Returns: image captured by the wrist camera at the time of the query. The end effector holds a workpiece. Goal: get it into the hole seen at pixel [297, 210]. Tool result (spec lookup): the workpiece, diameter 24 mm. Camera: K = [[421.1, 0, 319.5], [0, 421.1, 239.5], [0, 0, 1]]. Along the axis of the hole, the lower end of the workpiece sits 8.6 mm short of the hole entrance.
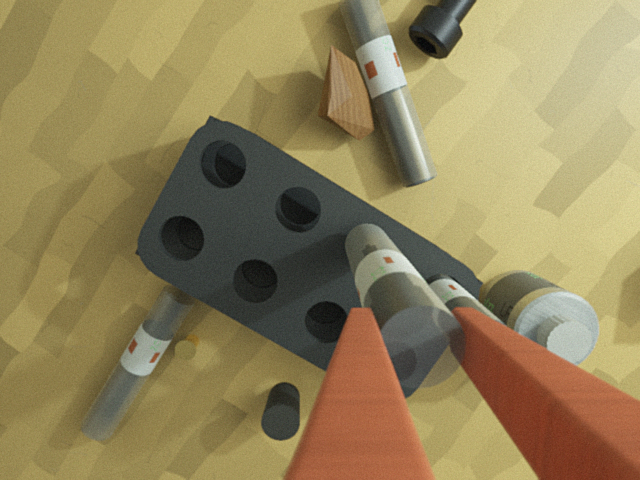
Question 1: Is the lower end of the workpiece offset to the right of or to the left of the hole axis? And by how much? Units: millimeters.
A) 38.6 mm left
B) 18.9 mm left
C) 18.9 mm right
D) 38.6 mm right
D
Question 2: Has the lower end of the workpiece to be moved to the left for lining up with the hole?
yes
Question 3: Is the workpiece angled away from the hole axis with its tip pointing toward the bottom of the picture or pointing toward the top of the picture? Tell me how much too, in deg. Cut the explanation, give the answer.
2° up
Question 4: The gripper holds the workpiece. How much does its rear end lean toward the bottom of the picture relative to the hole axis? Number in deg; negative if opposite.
2
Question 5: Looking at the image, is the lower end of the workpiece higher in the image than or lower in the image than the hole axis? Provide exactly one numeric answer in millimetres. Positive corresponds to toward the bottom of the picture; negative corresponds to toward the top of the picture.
18.3
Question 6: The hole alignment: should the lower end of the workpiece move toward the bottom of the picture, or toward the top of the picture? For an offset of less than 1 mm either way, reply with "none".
up
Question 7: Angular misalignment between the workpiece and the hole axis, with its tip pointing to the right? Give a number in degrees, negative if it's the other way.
0
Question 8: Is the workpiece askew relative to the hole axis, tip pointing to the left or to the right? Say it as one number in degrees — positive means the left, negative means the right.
0
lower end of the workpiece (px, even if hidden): [366, 244]
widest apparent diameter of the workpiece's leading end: 39 px
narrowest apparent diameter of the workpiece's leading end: 37 px
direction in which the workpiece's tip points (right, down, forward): [-0.01, -0.21, 0.98]
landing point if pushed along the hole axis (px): [364, 241]
